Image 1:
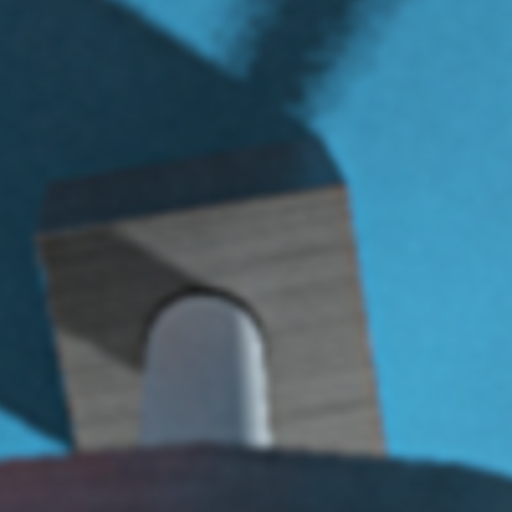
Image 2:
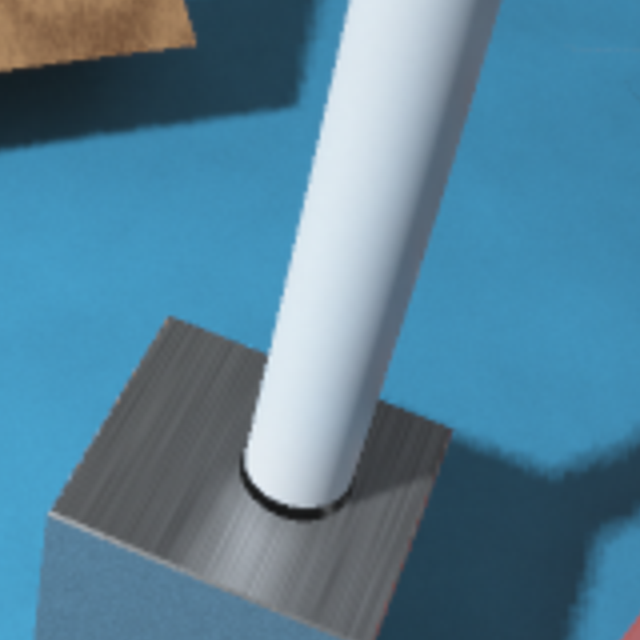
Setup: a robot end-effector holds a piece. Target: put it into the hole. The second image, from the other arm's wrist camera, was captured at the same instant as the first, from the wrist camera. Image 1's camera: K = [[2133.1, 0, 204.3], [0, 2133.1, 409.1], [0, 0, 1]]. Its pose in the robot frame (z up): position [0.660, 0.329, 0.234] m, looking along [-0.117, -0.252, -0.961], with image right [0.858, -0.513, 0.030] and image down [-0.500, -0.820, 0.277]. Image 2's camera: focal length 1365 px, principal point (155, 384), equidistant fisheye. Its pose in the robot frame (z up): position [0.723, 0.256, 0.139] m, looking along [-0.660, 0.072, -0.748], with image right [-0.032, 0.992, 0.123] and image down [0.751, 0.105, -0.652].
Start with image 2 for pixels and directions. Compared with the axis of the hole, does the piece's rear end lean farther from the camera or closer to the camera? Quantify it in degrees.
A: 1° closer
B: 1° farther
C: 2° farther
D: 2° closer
C
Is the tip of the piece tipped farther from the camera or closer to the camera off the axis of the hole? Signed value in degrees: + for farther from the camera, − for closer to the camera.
-2
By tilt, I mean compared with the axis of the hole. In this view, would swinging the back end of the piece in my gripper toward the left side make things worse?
Yes
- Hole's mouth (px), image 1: (203, 346)
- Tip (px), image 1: (203, 350)
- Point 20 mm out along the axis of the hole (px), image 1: (210, 401)
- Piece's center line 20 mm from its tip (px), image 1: (203, 415)
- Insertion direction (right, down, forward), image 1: [-0.03, -0.28, 0.96]
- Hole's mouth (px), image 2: (297, 473)
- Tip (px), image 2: (299, 464)
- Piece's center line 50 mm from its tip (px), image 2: (413, 44)
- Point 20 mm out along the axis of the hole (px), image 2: (340, 341)
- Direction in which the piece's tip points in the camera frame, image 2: [-0.11, 0.69, 0.72]
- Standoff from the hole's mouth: 1.4 mm
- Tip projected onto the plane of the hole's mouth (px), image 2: (296, 473)
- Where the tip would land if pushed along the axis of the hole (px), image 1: (203, 346)
